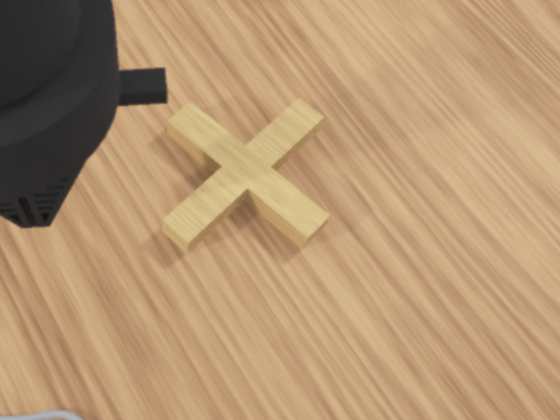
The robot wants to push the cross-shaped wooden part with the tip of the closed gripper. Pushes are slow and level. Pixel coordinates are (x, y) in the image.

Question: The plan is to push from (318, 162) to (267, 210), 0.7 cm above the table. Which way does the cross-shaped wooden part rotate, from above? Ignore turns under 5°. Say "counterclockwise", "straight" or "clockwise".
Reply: clockwise
